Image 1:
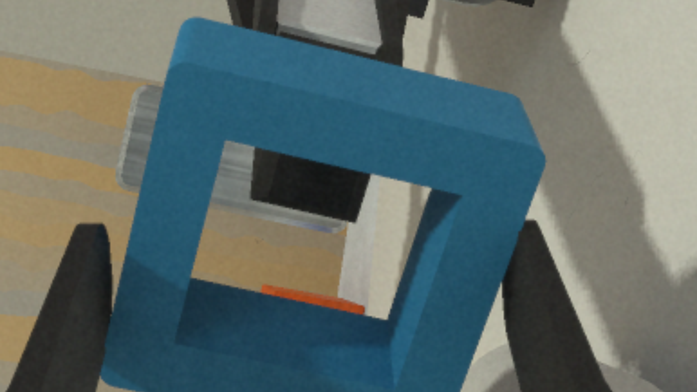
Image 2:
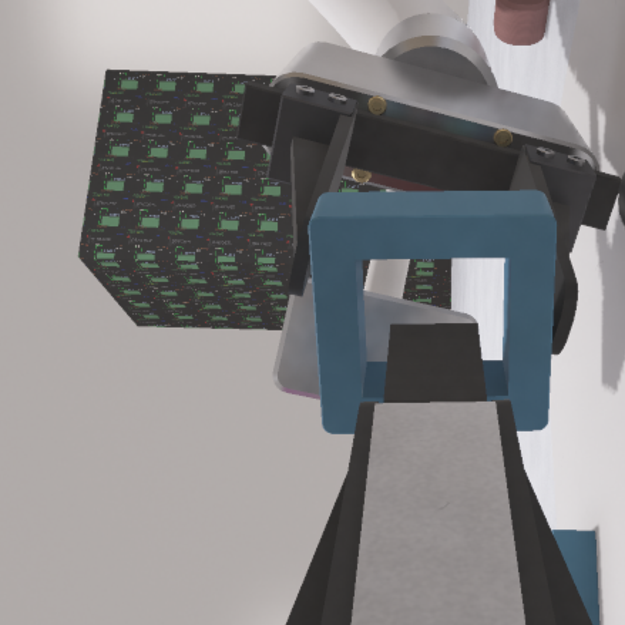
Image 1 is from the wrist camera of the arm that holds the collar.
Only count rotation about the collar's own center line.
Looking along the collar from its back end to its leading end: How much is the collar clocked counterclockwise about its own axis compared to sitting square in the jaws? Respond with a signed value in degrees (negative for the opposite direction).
-15

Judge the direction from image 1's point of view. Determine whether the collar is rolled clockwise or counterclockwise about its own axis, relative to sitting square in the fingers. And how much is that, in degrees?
Clockwise, 15°
